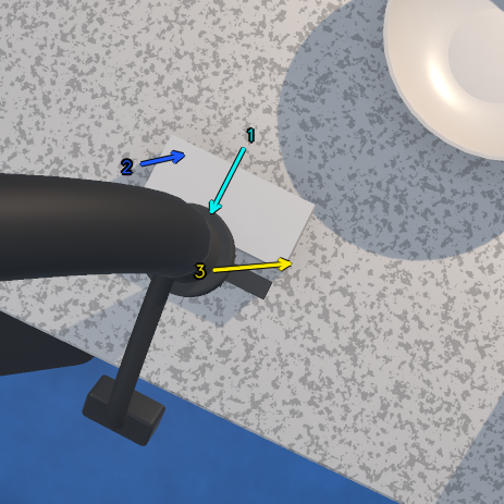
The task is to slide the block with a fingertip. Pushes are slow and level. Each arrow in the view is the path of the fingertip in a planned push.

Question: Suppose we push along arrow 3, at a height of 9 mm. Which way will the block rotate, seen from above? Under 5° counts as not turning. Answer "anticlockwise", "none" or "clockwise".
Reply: anticlockwise

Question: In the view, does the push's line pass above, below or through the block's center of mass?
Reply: Below it

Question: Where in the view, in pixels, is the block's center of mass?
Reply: [228, 204]

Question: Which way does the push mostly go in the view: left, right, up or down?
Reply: right

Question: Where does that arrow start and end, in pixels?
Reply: From [214, 270] to [289, 263]
